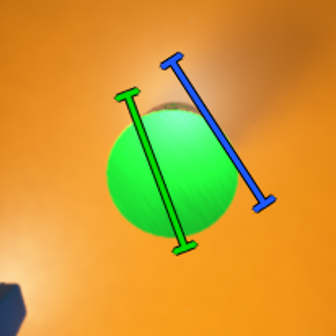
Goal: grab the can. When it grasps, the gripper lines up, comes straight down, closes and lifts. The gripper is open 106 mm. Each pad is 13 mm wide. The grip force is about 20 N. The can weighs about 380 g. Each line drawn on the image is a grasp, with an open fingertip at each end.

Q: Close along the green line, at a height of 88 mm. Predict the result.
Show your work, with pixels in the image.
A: Open fingertips: [127, 94] and [184, 247]
Way in: clear.
The fingers overlap it by 22 mm from their tips.
Width at the pads: 73 mm
Once gripped, the pads press on it head-on.
Weight: about 380 g
Center of mass: [174, 157], 11 mm horizontally from the middle of where it's gripped
The pads can hold that.
Answer: It's held firmly, and lifts cleanly.
